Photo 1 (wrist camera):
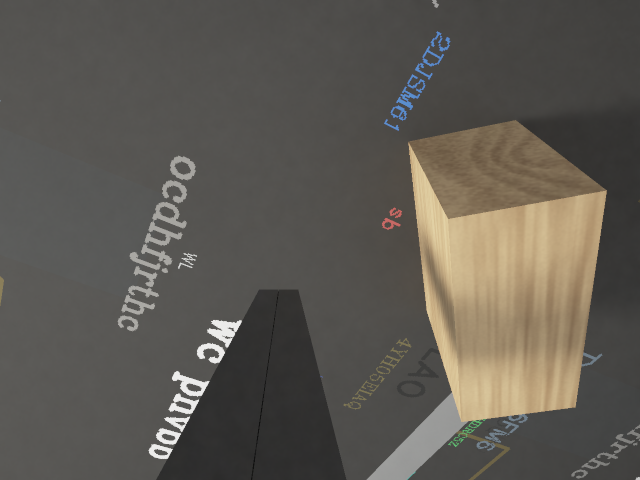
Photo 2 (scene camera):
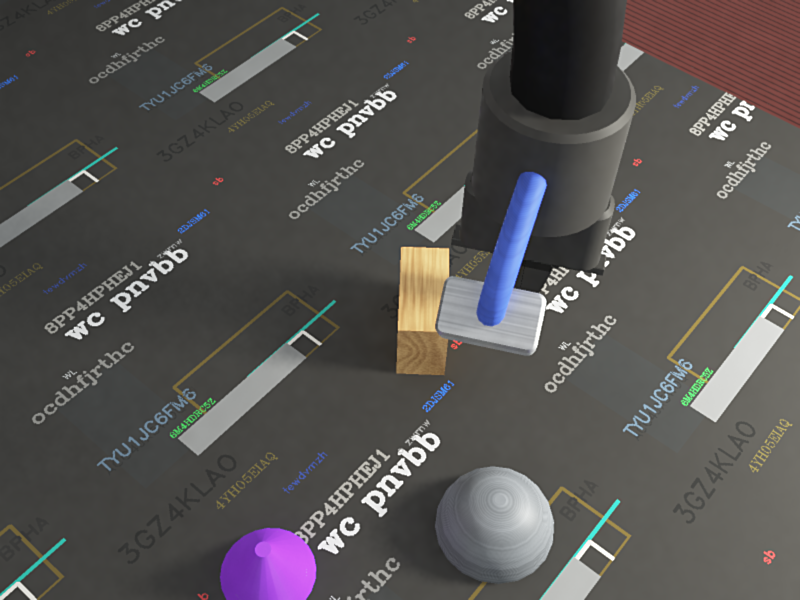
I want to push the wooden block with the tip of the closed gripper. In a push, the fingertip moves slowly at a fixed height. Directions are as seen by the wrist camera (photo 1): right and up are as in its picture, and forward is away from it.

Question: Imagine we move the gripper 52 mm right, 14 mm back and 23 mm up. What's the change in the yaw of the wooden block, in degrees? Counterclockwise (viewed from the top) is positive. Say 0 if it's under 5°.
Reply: -32

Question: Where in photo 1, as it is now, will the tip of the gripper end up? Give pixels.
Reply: (496, 219)

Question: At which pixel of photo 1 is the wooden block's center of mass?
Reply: (488, 269)
